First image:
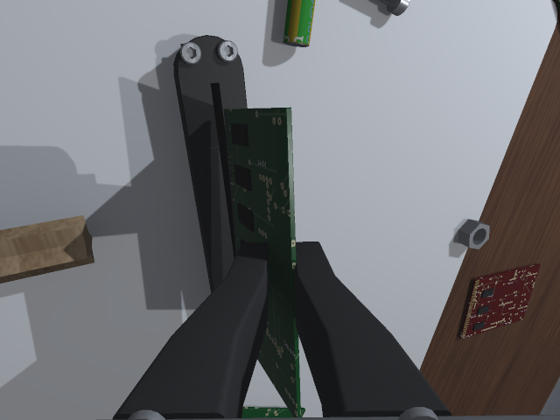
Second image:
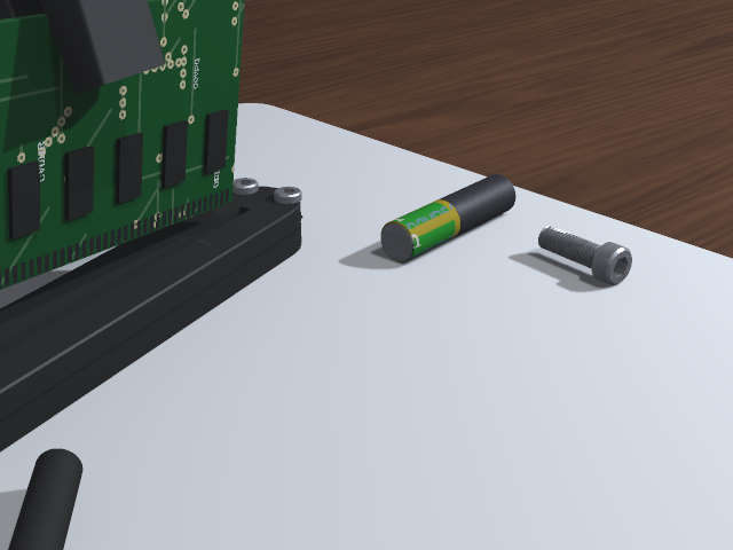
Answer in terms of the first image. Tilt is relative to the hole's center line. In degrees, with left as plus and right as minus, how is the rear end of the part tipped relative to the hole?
-4°
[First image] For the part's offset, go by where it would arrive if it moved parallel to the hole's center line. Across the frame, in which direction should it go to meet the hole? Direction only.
right
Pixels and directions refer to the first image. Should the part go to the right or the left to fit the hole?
It should go to the right.
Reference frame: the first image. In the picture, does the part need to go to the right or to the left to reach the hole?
It needs to go to the right.
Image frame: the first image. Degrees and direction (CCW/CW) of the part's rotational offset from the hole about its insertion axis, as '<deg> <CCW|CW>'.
4 CW
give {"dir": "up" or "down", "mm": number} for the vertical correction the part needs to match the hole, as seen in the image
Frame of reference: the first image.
{"dir": "up", "mm": 7.9}
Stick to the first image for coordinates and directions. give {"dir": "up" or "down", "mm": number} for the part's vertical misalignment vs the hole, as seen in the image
{"dir": "down", "mm": 7.9}
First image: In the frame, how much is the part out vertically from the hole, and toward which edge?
7.9 mm, toward the bottom edge
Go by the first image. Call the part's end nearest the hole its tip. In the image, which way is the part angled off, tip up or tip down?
Tip down
